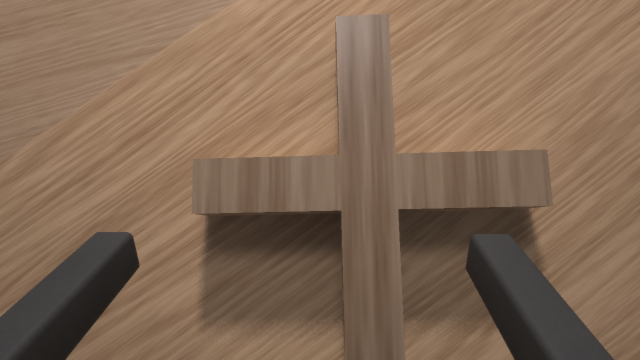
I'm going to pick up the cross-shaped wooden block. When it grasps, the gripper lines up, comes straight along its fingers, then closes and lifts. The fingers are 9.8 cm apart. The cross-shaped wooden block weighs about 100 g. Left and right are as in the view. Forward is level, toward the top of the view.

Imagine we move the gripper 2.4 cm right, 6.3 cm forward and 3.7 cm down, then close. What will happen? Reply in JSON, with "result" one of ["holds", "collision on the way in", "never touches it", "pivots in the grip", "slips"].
{"result": "never touches it"}
